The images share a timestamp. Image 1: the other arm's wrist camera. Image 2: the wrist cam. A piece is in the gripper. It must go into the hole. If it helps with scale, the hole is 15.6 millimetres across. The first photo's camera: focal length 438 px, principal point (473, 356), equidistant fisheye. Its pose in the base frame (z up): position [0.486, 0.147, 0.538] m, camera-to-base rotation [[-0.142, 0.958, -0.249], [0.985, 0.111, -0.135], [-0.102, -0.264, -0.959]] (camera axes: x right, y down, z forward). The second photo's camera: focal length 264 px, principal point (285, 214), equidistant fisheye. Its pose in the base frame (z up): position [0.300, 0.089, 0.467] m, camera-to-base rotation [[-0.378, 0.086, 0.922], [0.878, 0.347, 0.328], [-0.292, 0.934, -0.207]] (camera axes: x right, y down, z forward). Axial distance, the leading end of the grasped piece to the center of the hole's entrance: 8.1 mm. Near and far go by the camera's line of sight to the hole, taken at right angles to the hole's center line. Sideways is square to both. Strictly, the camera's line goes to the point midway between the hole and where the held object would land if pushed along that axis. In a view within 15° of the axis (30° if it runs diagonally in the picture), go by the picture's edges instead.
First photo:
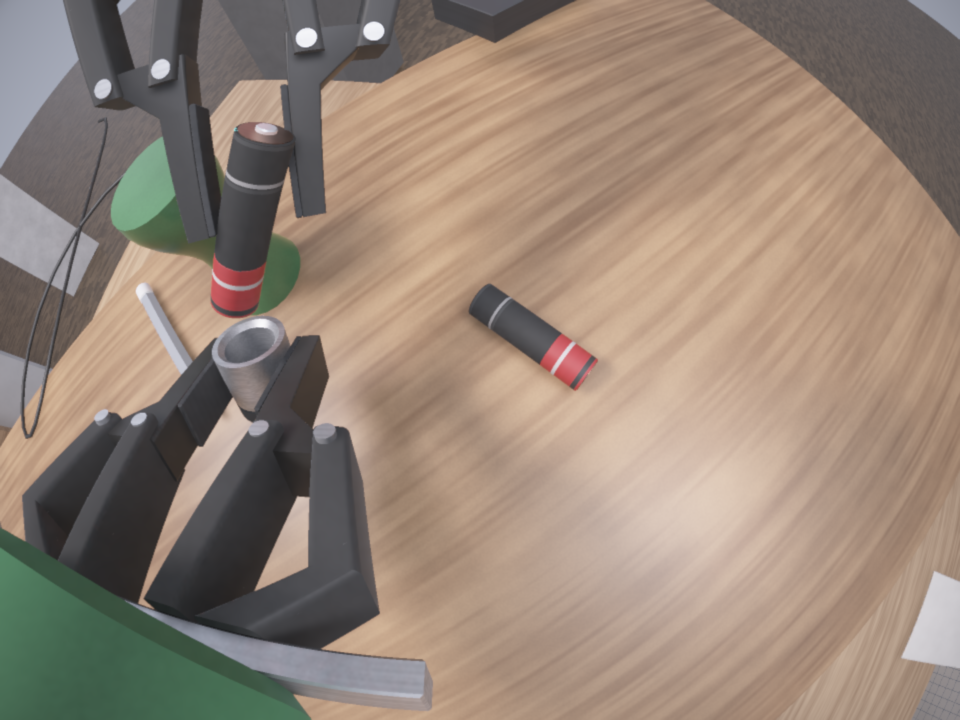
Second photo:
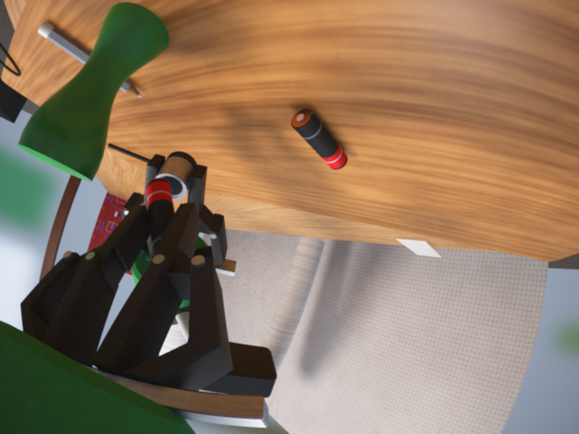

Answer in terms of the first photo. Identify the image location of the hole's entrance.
(247, 340)
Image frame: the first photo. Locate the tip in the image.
(234, 301)
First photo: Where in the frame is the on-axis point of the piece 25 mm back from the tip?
(245, 226)
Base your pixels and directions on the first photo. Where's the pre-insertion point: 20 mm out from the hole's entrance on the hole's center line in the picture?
(223, 279)
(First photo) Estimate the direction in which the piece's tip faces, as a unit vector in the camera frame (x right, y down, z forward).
[-0.43, 0.66, 0.61]
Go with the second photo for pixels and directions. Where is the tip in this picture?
(158, 186)
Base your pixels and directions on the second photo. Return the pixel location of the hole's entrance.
(170, 187)
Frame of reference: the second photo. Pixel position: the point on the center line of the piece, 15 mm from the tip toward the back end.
(160, 206)
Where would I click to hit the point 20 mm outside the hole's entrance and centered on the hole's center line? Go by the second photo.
(158, 211)
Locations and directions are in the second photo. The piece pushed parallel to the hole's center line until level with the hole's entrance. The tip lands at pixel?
(163, 177)
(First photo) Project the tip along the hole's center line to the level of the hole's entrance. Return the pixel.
(243, 324)
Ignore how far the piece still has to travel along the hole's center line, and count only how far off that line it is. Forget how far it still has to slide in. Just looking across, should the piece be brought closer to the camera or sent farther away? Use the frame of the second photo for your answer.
farther away
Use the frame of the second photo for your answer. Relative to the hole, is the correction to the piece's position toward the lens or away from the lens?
Away from the lens
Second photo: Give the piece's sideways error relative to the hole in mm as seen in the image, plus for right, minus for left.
-6.7 mm
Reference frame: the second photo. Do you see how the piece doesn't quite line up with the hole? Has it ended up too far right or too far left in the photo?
It's ended up too far left.
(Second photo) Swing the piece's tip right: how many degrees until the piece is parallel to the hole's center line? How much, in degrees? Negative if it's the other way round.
25
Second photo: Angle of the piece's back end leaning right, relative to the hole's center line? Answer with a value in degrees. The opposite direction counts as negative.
25
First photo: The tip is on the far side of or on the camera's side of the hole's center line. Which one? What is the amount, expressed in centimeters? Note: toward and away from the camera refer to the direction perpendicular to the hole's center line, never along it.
0.85 cm to the far side
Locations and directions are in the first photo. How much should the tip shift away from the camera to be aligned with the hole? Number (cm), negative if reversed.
-0.85
